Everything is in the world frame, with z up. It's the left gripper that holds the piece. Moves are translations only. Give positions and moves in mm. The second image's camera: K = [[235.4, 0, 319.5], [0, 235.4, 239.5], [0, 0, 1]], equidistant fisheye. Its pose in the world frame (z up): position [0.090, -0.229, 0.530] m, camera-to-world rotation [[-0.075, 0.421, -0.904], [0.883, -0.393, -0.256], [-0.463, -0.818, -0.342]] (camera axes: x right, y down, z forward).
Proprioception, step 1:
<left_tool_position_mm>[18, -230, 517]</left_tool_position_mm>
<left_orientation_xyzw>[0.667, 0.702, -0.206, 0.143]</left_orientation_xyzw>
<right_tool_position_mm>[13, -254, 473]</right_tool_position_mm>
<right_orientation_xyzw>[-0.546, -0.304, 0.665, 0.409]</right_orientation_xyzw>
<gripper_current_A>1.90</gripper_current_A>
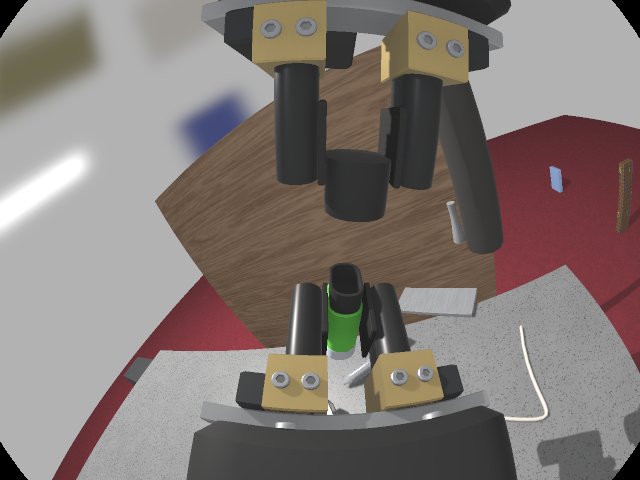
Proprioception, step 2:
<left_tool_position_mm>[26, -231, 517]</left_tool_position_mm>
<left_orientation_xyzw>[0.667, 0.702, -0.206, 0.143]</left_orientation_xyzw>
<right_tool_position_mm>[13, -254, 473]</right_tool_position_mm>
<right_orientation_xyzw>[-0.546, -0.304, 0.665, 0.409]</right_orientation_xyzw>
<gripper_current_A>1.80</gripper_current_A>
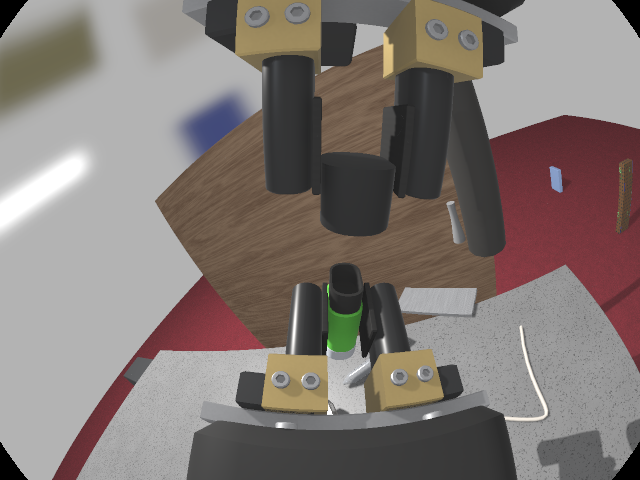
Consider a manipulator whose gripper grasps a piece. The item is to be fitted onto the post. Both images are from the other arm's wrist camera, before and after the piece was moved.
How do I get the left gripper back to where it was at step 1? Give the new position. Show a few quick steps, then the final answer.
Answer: Now at [26, -231, 517]
Move by [-8, 1, 0]
x: 26 - 8 = 18
y: -231 + 1 = -230
z: 517 + 0 = 517
=> [18, -230, 517]

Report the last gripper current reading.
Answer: 1.80 A

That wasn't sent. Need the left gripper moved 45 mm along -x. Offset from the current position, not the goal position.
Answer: [-45, 0, 0]
